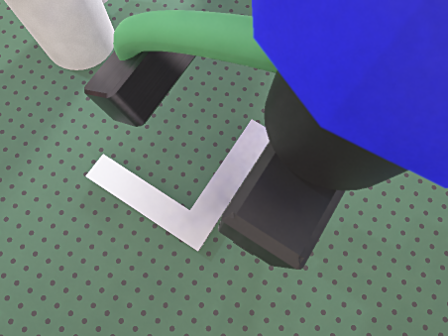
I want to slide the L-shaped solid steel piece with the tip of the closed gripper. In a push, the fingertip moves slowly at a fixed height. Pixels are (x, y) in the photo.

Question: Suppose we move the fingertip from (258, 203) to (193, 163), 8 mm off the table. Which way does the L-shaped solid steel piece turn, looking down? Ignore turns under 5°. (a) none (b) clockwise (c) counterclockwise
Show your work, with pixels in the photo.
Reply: In the photo, it goes mostly left.
The center of mass is at (189, 188).
The push's line passes above the center of mass.
Pushing left, above the center of mass, turns it counterclockwise.
Answer: c
